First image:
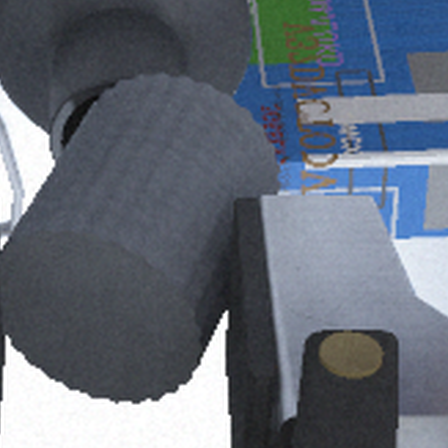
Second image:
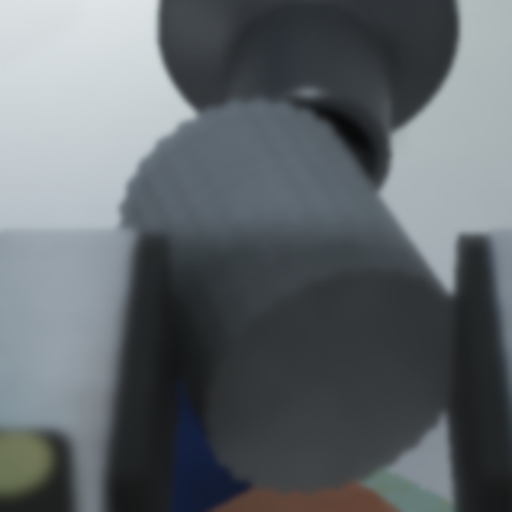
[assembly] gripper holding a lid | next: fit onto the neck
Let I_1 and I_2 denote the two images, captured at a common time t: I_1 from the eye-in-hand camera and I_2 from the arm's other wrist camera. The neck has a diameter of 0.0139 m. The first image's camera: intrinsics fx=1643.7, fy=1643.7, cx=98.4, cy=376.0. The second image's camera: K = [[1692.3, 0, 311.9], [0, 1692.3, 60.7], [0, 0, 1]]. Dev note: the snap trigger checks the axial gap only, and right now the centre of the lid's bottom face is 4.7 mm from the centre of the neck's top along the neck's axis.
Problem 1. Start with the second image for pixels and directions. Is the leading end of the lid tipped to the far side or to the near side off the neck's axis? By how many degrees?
5° to the far side
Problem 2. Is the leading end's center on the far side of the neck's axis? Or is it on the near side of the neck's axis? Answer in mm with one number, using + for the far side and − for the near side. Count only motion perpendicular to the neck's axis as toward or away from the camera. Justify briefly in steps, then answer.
The second image: leading end at (236, 205), neck at (307, 160)
The first image: leading end at (180, 161), neck at (119, 141)
Let g be the gap along the axis, d the offset away from the second image's camera, and s the offset to the right in the second image
s ≈ -5.7 mm
In the second image it looks 3.6 mm out along the axis: 0.62 g + 0.78 d + 0.03 s = 3.6
In the first image it looks 1.9 mm out along the axis: 0.56 g - 0.83 d - 0.03 s = 1.9
Solving: g = 4.7 mm, d = 1.1 mm
Final answer: 1.1
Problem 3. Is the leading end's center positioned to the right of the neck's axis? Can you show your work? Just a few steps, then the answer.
Leading end at (236, 205), neck at (307, 160)
Gap along the axis ≈ 4.7 mm
Pushed straight on, it lands at (238, 169)
Its miss has a component of 69.0 px left
Scale that way ≈ 12.17 px/mm
Offset = 69.0 / 12.17 = 5.7 mm
Final answer: No
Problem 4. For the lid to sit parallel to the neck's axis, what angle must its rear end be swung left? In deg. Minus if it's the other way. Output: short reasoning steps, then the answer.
Leading end at (236, 205)
20 mm back along its center line: (325, 360)
If it were straight, that would be at (225, 388)
The difference has a component of 98.8 px right
At about 14.18 px/mm, that's 98.8 / 14.18 = 7.0 mm
Its rear end leans asin(7.0 / 20) = 20° that way, so its leading end points left
Final answer: 20
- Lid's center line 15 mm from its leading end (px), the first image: (124, 262)
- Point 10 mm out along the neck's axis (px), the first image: (119, 202)
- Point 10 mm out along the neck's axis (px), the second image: (307, 241)
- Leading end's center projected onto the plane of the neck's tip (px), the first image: (179, 134)
